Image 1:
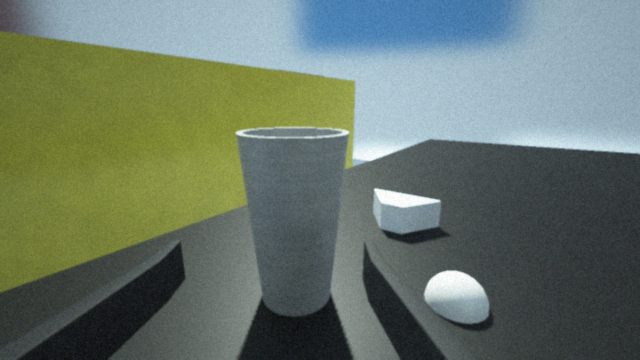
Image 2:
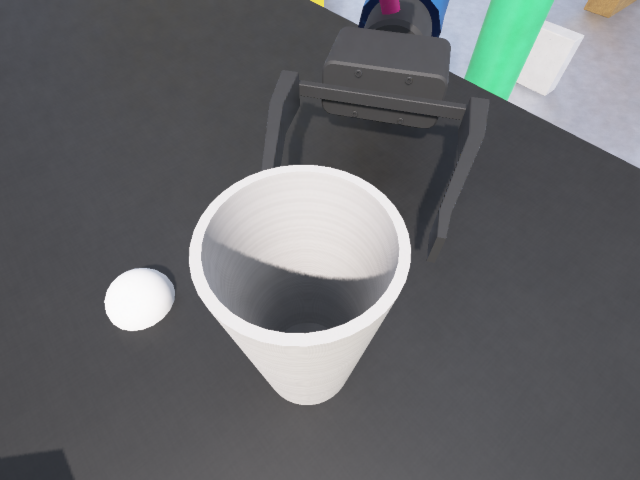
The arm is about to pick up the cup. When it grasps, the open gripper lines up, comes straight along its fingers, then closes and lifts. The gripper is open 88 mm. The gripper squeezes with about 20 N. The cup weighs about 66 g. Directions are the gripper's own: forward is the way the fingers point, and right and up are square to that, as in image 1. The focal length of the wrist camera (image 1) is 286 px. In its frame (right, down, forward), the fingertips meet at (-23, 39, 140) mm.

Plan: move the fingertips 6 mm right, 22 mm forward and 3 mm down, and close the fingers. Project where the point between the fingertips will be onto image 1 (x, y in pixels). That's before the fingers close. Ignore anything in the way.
(290, 244)

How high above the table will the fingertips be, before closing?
53 mm

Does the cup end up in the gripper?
No.

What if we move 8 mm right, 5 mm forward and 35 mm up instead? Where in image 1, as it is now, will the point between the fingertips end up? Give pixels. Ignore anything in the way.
(290, 187)

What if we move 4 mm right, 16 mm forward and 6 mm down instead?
(284, 255)
